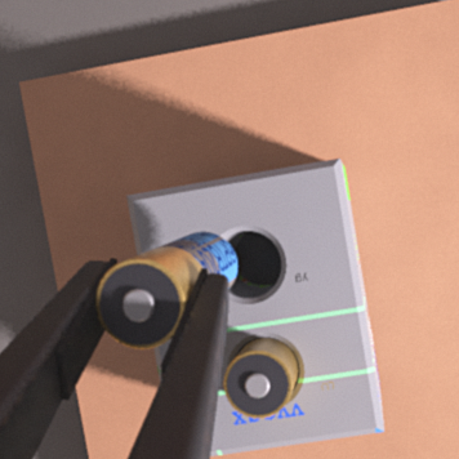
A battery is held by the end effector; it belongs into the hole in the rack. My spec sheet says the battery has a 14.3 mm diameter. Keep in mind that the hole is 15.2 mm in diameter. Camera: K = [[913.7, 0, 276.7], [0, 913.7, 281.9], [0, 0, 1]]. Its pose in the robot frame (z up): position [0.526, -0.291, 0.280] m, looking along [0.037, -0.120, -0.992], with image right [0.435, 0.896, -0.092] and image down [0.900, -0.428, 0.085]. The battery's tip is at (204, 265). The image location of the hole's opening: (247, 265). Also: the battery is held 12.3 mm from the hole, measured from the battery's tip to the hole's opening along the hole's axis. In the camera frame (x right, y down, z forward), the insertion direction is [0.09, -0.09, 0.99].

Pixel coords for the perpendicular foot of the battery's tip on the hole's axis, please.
(239, 269)
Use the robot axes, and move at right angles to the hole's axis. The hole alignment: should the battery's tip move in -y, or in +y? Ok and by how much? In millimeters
+y, 6.5 mm
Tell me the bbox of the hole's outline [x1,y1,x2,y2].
[213, 230, 281, 299]
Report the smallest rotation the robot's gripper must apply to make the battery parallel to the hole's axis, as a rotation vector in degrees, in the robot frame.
[-3, -2, 0]
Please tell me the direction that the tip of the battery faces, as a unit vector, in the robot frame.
[-0.04, 0.05, -1.00]
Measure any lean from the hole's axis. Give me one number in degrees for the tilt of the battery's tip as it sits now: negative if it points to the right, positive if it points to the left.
-2°
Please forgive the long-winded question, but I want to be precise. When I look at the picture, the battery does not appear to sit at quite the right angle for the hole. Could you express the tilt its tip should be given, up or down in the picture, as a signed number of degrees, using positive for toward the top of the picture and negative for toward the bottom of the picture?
-3°
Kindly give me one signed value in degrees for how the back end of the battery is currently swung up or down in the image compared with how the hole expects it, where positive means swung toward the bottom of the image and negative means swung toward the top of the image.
+3°
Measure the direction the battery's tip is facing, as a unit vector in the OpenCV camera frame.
[0.12, -0.14, 0.98]
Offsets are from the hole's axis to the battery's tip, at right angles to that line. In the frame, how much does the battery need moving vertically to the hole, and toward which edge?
0.7 mm, toward the bottom edge
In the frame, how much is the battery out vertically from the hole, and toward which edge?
0.7 mm, toward the top edge
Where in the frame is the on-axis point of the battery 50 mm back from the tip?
(139, 304)
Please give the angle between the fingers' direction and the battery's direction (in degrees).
24°
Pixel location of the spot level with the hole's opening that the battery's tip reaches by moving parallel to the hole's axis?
(213, 261)
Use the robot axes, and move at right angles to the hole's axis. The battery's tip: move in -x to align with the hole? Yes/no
No
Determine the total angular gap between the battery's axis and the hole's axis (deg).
4°
